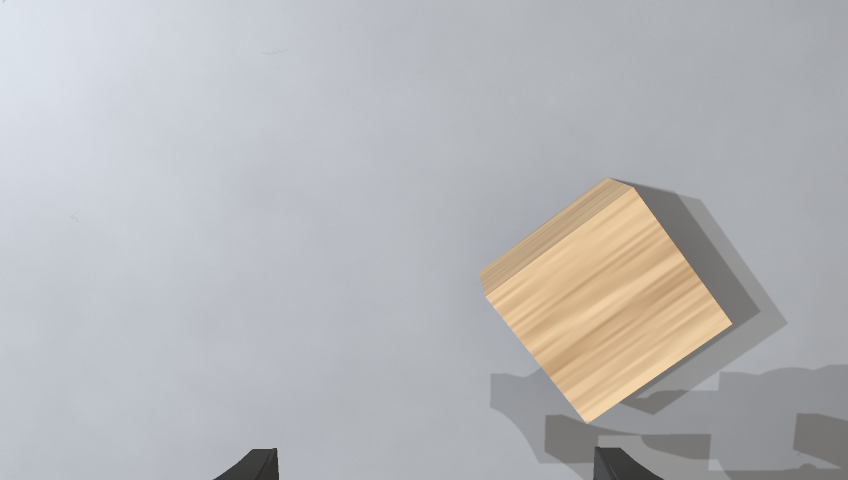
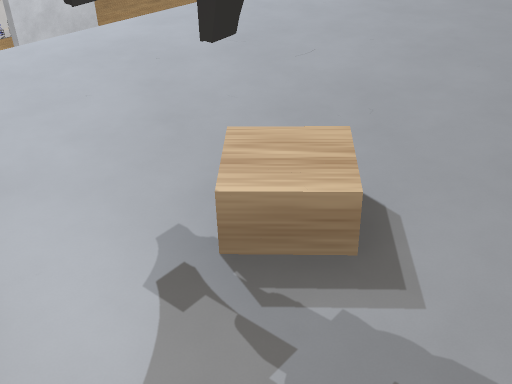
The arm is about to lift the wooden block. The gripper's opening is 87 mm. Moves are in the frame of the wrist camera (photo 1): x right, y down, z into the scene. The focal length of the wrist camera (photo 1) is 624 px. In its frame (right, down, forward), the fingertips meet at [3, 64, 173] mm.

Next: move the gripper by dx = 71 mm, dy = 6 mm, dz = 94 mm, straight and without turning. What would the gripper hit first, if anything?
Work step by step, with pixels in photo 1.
Path of the gripper's tip: [435, 471] to [598, 404]
Height above the table: 97 mm to 5 mm
Nothing is in the way.
Answer: Nothing
